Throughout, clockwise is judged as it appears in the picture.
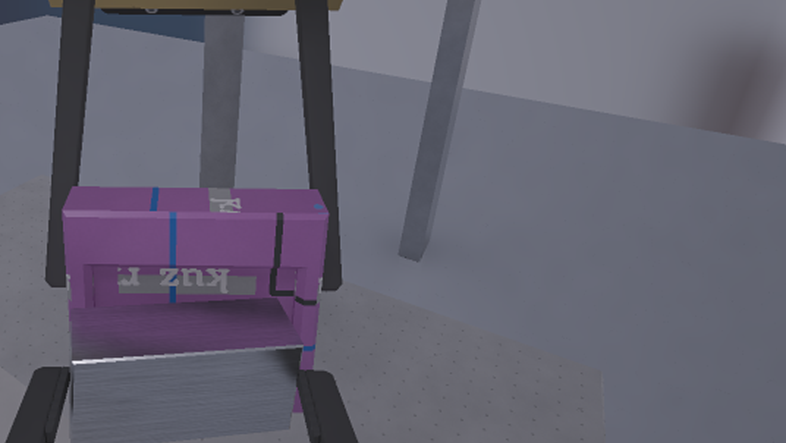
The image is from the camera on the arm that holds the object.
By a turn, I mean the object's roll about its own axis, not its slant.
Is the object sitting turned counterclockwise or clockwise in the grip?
clockwise
